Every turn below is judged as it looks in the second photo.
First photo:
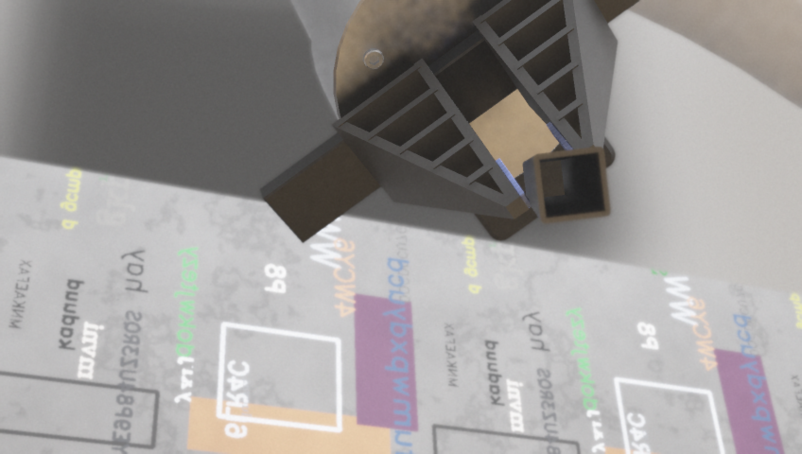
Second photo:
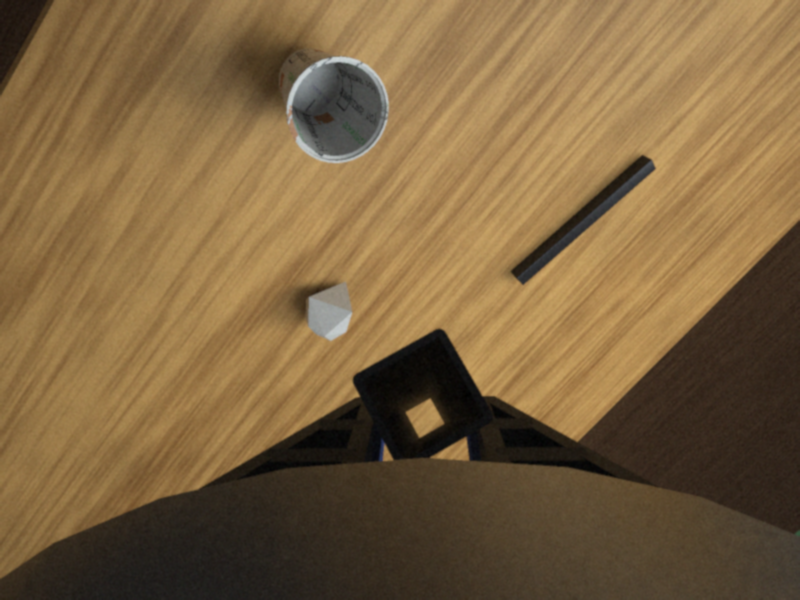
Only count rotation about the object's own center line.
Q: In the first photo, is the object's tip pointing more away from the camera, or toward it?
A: Toward

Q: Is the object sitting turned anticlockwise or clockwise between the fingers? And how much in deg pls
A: Anticlockwise, 29°
